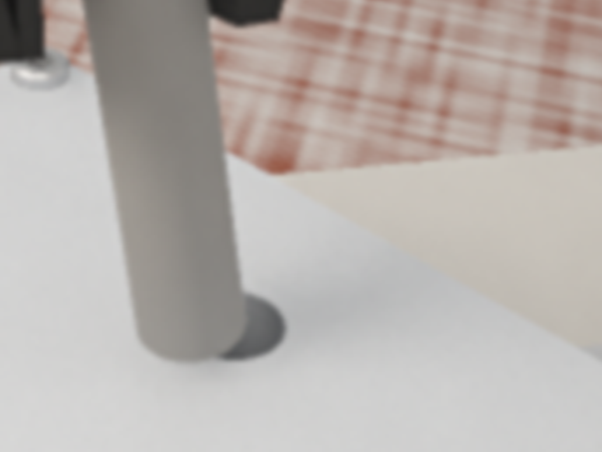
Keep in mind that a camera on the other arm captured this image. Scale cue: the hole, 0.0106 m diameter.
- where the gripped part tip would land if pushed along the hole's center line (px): (189, 343)
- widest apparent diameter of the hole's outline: 113 px
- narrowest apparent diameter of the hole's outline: 71 px
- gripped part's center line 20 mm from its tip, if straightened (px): (198, 140)
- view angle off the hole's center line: 52°
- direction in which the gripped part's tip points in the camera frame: [0.16, 0.84, 0.52]

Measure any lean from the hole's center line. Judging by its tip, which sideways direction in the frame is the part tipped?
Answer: Right

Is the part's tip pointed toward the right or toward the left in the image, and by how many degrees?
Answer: Toward the right, 8°
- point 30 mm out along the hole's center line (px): (244, 50)
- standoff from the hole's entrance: 0.2 cm
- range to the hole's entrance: 19.0 cm
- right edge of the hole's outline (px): (286, 328)
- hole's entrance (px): (230, 324)

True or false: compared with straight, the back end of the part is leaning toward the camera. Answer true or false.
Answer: true

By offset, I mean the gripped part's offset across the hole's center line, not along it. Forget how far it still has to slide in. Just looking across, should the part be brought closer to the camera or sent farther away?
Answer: farther away

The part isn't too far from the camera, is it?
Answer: No, it isn't.
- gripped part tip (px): (190, 322)

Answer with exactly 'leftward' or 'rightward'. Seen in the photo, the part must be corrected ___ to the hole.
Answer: rightward
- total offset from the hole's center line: 0.5 cm
